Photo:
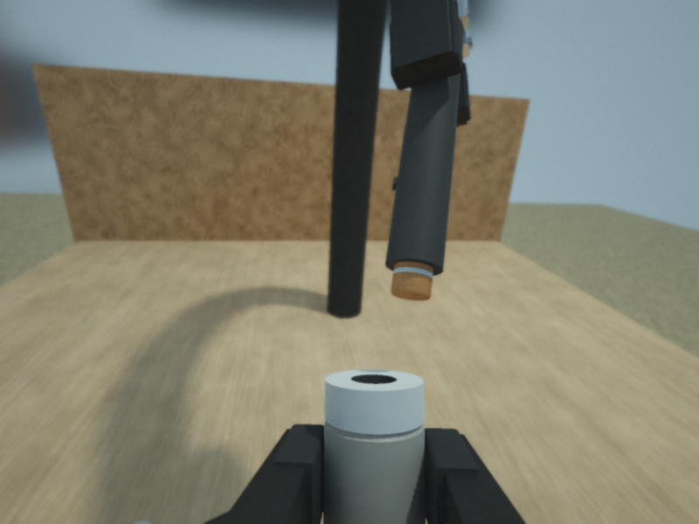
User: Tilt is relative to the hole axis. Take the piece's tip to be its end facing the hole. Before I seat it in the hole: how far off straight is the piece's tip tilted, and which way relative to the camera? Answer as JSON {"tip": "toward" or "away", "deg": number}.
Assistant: {"tip": "toward", "deg": 11}

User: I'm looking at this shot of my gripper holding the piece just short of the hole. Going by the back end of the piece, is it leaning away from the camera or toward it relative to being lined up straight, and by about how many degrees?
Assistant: Away from the camera, 11°

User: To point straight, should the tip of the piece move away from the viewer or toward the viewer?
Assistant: away

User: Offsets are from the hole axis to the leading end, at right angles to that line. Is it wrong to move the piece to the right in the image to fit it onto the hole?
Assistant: Yes

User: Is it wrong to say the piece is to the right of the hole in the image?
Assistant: No

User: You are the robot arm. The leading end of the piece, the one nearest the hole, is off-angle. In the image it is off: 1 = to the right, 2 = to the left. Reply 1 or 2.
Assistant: 2

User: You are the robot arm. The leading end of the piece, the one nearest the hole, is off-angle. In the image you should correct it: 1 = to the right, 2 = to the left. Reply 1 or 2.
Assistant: 1

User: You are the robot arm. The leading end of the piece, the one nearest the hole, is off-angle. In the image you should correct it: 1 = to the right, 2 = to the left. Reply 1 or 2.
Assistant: 1

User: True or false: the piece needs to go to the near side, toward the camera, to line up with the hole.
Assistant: True
